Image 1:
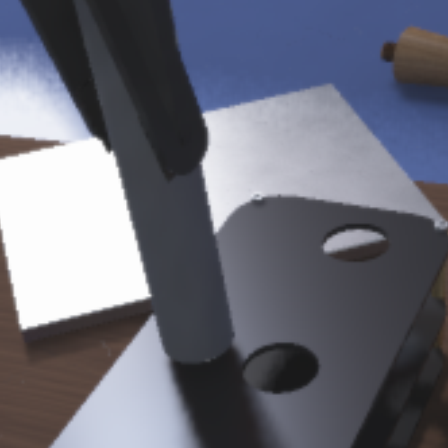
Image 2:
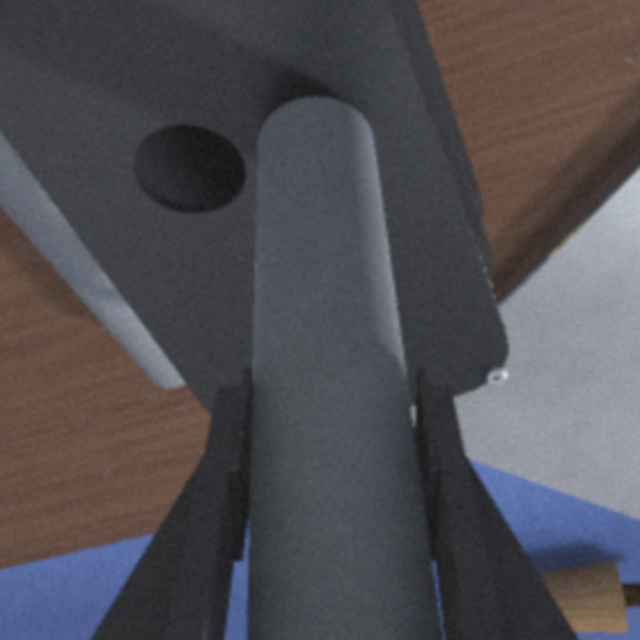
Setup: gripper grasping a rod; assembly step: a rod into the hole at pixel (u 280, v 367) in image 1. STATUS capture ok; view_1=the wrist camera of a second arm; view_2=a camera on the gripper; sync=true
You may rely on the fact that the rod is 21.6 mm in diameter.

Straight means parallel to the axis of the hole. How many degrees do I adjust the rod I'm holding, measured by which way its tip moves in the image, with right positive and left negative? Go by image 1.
-3°
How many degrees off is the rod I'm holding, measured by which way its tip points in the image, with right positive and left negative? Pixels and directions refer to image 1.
3°
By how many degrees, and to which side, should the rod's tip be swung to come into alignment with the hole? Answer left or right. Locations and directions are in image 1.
3 degrees, left
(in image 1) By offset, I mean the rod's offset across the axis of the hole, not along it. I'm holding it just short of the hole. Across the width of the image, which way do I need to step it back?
To the right.
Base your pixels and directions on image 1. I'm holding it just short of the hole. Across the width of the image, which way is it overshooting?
To the left.
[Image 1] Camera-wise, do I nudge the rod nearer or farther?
nearer
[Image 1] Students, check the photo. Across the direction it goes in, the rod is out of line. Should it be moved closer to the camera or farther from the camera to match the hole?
Closer
